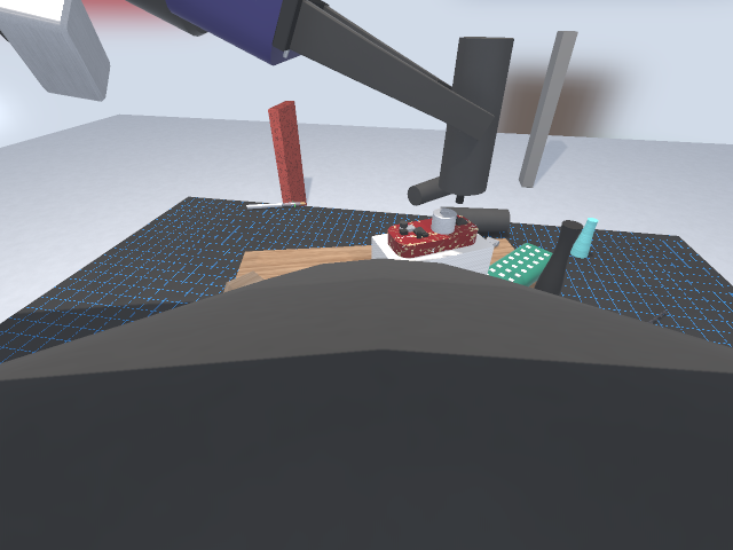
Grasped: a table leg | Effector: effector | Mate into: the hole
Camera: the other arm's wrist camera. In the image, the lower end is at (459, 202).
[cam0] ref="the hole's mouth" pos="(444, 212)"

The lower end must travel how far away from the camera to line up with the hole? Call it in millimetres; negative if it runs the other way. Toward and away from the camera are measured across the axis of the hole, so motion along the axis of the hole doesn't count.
-2.8
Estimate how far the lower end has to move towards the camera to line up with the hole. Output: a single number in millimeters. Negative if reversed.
2.8
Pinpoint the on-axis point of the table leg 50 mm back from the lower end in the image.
(471, 129)
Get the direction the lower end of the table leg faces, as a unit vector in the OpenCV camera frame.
[-0.01, 0.80, 0.60]
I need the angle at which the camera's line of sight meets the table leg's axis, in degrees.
67°
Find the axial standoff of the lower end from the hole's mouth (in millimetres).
8.1 mm
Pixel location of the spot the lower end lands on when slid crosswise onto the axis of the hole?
(446, 202)
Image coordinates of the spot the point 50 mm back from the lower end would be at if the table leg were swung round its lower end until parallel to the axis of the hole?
(471, 129)
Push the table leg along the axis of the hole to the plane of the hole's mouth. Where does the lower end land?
(457, 212)
